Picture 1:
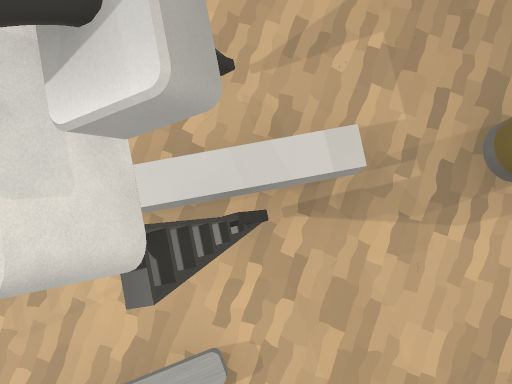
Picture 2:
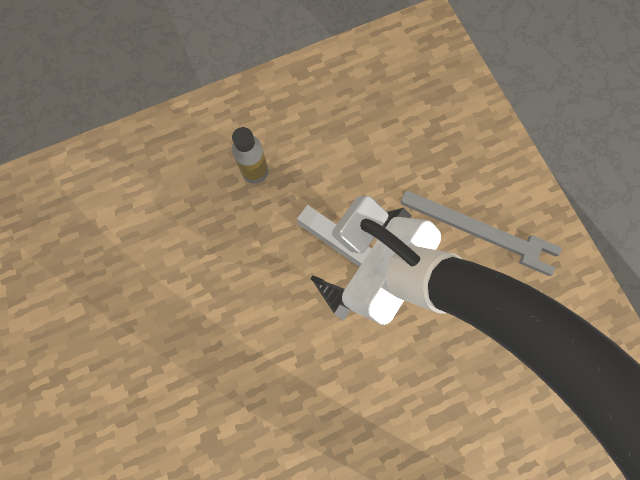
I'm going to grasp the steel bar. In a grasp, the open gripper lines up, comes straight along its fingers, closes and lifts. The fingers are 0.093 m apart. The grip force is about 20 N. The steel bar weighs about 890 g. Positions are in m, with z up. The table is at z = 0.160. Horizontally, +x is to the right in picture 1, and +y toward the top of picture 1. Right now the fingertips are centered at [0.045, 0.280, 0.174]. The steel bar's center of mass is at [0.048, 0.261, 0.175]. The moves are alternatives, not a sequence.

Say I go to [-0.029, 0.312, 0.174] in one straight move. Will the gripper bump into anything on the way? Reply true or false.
true

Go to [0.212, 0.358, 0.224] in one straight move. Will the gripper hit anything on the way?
Yes.

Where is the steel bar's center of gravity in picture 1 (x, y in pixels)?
[247, 170]

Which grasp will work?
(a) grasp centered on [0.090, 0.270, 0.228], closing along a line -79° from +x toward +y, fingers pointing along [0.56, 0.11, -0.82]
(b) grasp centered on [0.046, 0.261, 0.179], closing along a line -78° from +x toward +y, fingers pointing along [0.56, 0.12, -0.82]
(b)

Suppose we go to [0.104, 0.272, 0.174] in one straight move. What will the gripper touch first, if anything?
Nothing

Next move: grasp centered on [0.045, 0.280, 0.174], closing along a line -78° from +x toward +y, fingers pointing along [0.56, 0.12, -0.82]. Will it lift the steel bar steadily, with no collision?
Yes.

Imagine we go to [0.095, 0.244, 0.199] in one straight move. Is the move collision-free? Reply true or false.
true
